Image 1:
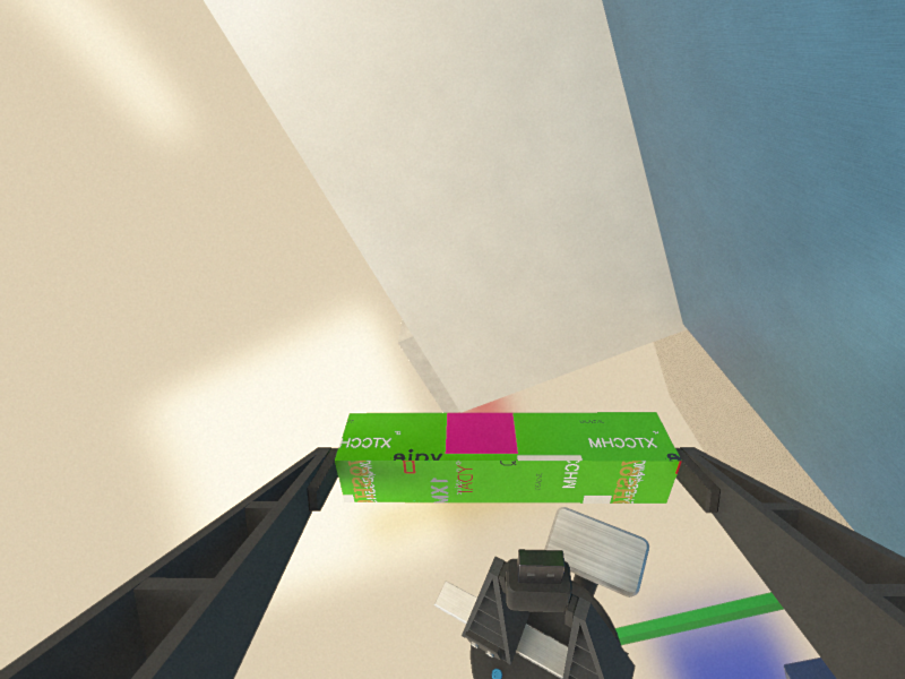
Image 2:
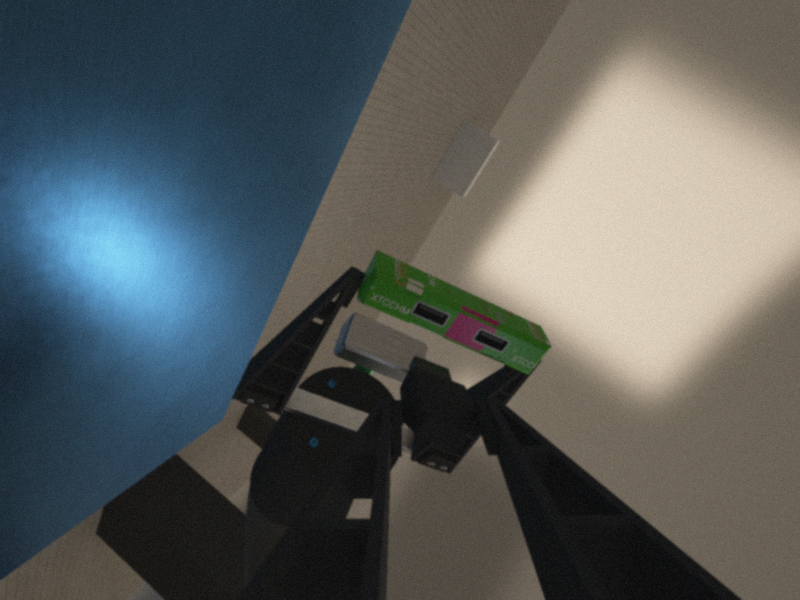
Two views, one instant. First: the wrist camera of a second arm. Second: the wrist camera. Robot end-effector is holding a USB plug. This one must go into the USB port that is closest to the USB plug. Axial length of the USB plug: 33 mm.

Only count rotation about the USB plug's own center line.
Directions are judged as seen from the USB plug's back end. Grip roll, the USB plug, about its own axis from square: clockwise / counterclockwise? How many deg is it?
25 degrees clockwise
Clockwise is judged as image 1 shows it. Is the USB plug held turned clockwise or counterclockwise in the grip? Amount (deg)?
25 degrees counterclockwise
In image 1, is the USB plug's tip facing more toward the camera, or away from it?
Toward
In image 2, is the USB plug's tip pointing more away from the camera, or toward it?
Away
